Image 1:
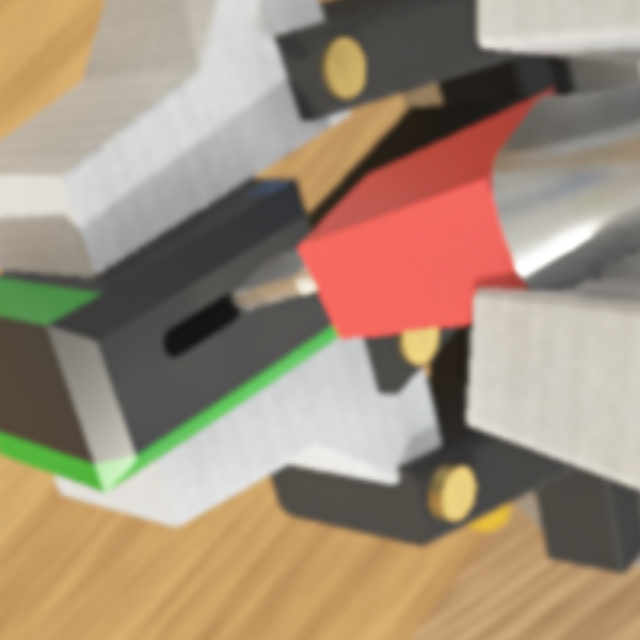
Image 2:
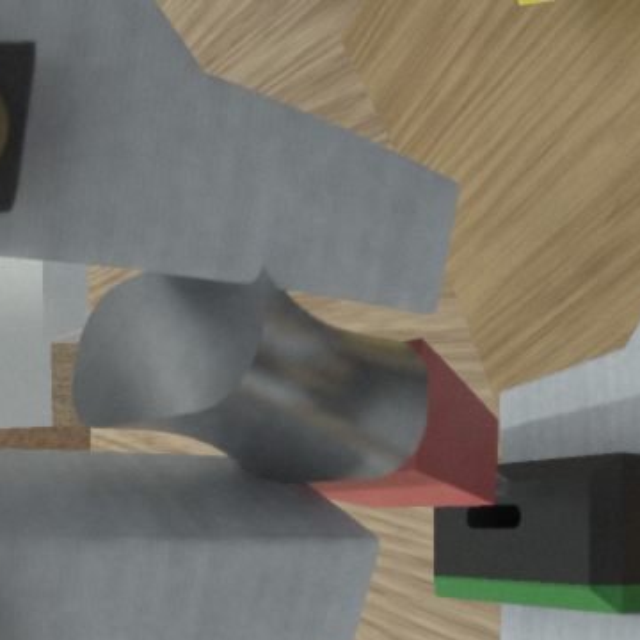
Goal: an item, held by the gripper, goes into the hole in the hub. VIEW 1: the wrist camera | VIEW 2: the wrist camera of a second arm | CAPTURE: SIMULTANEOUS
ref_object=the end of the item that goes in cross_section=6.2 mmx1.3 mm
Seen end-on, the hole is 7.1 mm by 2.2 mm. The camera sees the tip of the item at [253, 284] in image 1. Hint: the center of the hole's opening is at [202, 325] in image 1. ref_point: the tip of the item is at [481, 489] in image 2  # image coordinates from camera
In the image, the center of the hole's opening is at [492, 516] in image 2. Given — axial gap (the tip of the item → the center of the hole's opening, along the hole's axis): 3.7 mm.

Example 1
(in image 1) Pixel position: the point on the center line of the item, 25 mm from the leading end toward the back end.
[595, 179]
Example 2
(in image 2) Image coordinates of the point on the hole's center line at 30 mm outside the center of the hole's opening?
[183, 512]
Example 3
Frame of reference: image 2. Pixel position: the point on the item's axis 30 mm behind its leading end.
[239, 374]
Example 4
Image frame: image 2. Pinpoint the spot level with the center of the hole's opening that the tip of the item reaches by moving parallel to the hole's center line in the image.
[510, 490]
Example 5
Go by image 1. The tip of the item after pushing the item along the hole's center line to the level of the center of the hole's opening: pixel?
[218, 279]
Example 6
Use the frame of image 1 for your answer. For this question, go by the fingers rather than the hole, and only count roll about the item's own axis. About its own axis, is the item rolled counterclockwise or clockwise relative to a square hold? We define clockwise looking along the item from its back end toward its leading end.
counterclockwise
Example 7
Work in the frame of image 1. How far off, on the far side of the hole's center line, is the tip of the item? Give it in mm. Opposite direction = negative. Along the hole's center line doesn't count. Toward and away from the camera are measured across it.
1
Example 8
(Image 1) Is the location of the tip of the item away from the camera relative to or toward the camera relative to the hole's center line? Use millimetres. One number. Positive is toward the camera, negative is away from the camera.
-1
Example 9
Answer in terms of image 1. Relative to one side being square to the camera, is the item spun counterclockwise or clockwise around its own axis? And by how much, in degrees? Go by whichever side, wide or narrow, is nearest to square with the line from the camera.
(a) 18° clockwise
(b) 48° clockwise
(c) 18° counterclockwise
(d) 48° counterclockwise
c
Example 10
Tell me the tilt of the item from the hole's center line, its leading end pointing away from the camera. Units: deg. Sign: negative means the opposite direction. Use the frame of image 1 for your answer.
-11
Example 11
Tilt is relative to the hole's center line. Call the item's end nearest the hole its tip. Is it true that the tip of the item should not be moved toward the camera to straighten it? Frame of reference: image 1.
Yes
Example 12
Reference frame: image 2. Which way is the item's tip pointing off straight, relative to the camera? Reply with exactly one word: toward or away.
away
